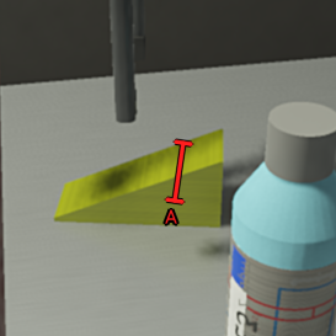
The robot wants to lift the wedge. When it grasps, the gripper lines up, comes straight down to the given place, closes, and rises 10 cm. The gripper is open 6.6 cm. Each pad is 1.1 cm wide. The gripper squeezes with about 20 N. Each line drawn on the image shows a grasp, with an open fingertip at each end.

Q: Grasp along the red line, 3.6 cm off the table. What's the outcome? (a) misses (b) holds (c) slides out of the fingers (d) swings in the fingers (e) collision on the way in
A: b
